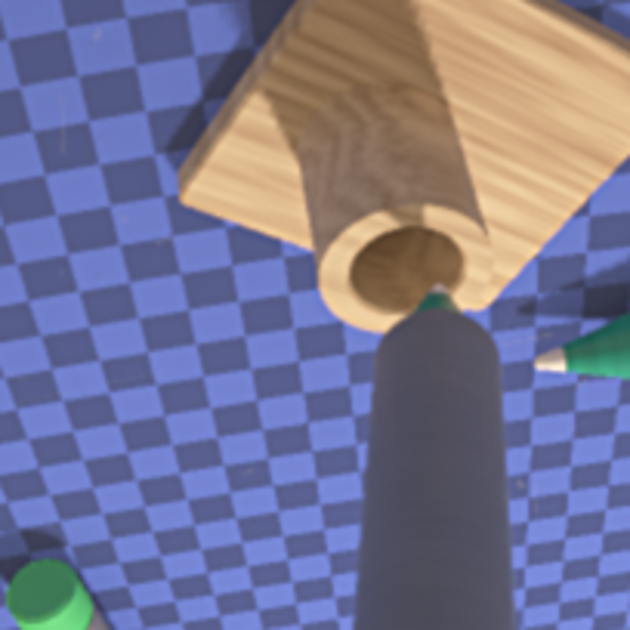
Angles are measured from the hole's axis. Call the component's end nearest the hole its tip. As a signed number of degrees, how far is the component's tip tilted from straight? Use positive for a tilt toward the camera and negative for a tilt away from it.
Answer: -19°

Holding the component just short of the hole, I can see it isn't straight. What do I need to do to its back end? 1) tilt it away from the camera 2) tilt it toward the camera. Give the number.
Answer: 1

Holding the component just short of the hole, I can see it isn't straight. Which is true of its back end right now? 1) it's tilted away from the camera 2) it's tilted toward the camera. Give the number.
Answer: 2

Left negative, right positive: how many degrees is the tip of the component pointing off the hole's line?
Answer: 7°

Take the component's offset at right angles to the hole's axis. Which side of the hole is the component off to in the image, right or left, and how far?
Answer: Right, 4.1 mm
